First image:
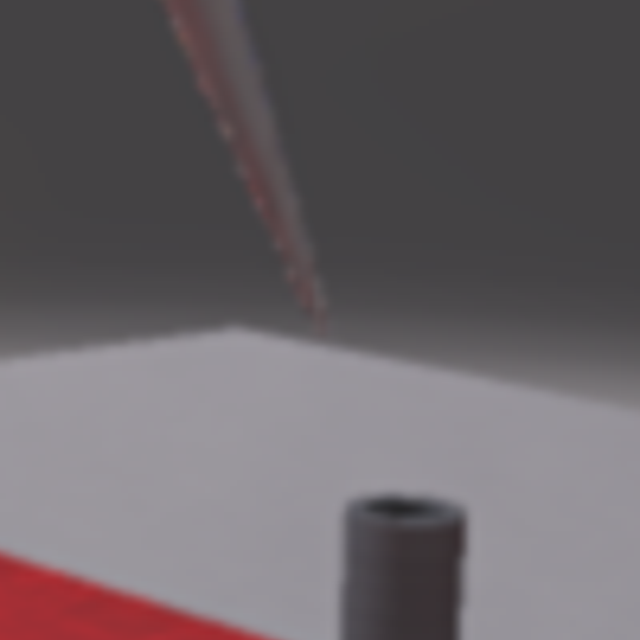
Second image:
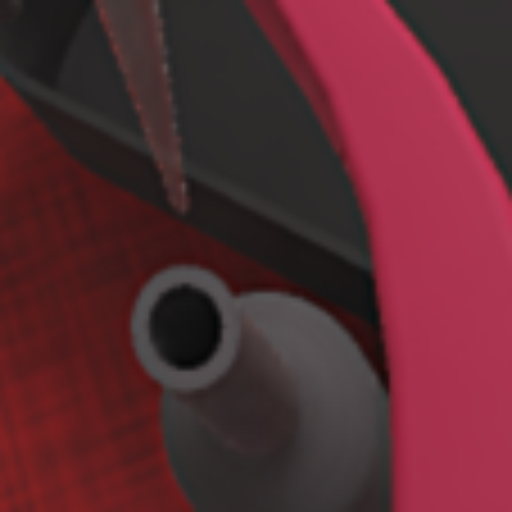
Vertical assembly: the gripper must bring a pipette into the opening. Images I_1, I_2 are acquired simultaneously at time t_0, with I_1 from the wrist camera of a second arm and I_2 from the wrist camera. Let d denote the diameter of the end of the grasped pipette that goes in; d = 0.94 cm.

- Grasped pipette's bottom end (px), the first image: [325, 334]
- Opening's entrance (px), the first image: [406, 508]
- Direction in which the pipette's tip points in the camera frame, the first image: [0.38, 0.84, 0.38]
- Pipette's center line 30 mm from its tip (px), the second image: [140, 50]
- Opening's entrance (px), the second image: [185, 326]
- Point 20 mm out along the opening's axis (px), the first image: [413, 353]
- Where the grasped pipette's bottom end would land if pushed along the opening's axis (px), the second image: [213, 248]
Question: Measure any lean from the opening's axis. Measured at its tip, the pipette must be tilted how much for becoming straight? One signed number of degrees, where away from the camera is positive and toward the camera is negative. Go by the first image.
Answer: -9°
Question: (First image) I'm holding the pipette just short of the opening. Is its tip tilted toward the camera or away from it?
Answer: Away from the camera.
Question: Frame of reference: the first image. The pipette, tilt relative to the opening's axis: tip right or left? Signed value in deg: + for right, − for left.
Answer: 20
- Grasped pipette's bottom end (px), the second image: [181, 206]
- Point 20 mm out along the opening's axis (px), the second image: [153, 292]
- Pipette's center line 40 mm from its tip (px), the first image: [214, 35]
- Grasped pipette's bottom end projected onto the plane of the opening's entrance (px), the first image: [318, 505]
